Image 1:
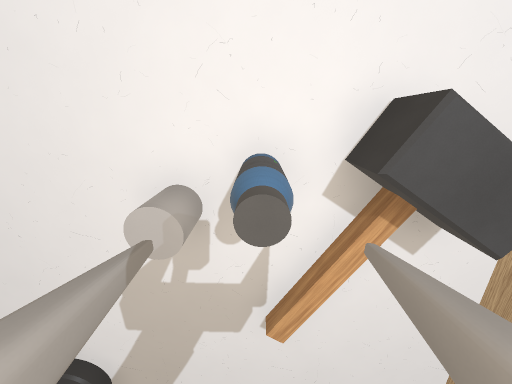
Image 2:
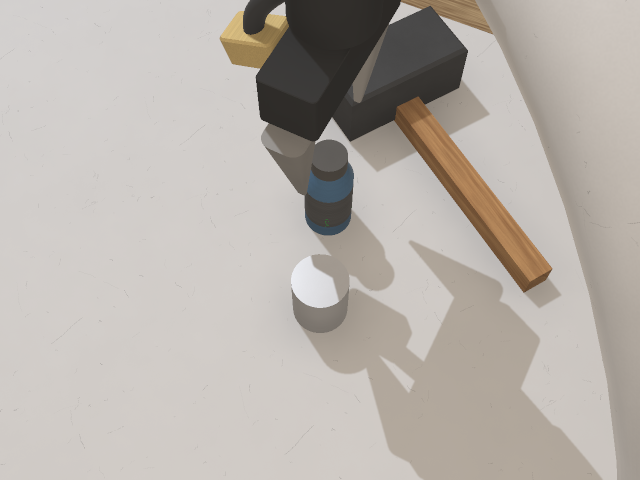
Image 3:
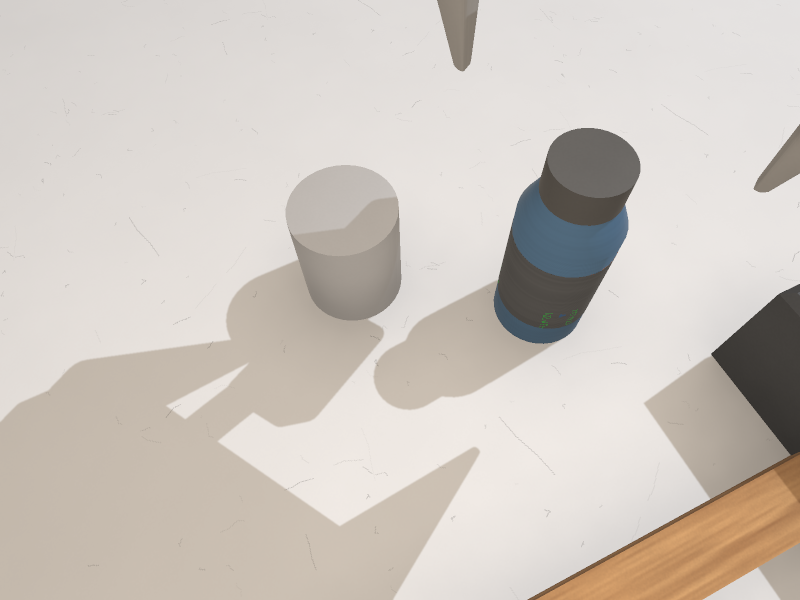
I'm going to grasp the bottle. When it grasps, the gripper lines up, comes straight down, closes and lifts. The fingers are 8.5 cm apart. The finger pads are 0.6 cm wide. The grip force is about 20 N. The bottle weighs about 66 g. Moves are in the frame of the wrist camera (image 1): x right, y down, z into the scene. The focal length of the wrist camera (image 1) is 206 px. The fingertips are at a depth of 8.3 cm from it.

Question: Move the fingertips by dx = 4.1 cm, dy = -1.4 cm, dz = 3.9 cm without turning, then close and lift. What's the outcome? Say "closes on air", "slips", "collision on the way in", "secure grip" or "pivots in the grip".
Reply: collision on the way in
